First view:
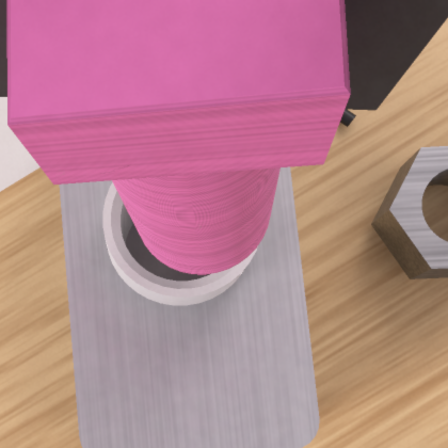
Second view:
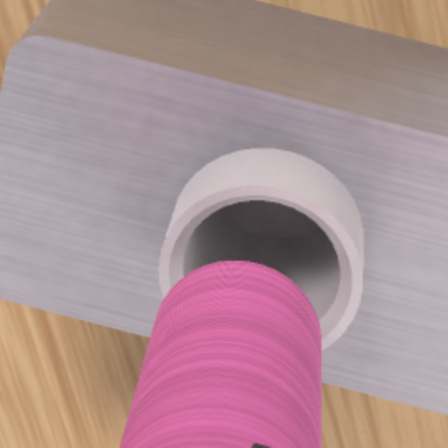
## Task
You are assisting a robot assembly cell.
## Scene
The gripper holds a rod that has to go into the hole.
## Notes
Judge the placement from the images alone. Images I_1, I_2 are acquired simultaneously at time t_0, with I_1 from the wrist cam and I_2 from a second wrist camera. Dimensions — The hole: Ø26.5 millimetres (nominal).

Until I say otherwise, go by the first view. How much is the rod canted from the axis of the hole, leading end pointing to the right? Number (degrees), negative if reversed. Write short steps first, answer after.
Leading end at (201, 208)
50 mm back along its center line: (188, 112)
If it were straight, that would be at (228, 112)
The difference has a component of 39.9 px to the left
At about 7.64 px/mm, that's 39.9 / 7.64 = 5.2 mm
Its tail end leans asin(5.2 / 50) = 6° that way, so its leading end points to the right
So: 6

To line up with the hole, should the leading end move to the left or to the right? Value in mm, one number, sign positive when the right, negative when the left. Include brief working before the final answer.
Leading end at (201, 208), hole at (182, 218)
Gap along the axis ≈ 13.5 mm
Pushed straight in, it lands at (197, 224)
Its miss has a component of 15.0 px to the right
Scale that way ≈ 4.74 px/mm
Offset = 15.0 / 4.74 = 3.2 mm
So: -3.2

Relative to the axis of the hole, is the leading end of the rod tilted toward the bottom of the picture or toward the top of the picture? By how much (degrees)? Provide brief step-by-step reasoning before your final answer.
Leading end at (201, 208)
50 mm back along its center line: (188, 112)
If it were straight, that would be at (228, 112)
The difference has a component of 1.7 px toward the top of the picture
At about 7.28 px/mm, that's 1.7 / 7.28 = 0.2 mm
Its tail end leans asin(0.2 / 50) = 0° that way
So: 0 deg

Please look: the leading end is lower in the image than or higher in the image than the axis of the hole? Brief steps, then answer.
Leading end at (201, 208), hole at (182, 218)
Gap along the axis ≈ 13.5 mm
Pushed straight in, it lands at (197, 224)
Its miss has a component of 6.6 px toward the bottom of the picture
Scale that way ≈ 4.6 px/mm
Offset = 6.6 / 4.6 = 1.4 mm
So: Lower
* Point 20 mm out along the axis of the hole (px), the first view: (187, 192)
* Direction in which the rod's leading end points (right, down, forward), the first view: [0.19, 0.12, 0.97]
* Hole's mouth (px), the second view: (259, 277)
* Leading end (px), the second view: (237, 339)
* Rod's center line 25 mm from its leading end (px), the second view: (224, 432)
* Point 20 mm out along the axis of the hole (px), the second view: (248, 350)
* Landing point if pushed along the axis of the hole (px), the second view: (246, 290)
